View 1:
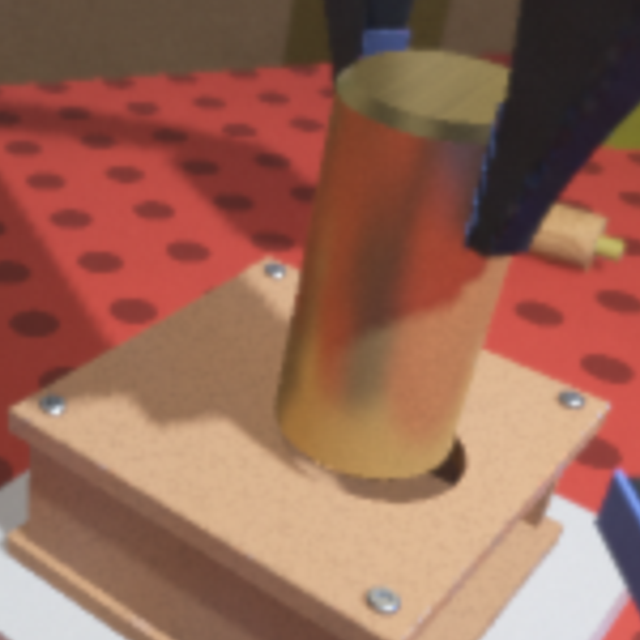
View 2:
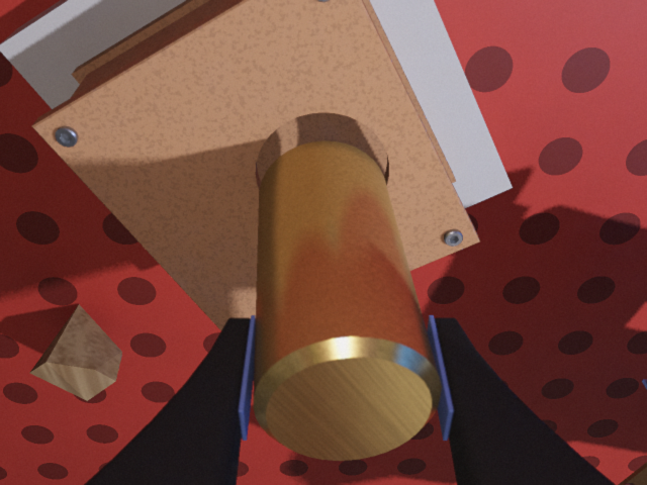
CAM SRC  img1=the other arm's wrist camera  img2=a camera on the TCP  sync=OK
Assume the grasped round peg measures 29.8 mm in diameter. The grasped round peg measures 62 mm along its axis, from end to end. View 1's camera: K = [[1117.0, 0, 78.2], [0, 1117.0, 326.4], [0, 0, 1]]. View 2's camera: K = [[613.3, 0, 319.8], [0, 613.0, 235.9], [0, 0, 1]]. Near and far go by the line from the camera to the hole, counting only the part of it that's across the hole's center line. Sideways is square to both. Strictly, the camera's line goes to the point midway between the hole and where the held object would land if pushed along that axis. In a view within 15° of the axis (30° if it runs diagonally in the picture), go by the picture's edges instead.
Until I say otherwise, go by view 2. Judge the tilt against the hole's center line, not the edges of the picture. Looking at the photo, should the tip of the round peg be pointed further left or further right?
It should be pointed further right.
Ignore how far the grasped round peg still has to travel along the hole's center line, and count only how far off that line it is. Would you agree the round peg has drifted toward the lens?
No
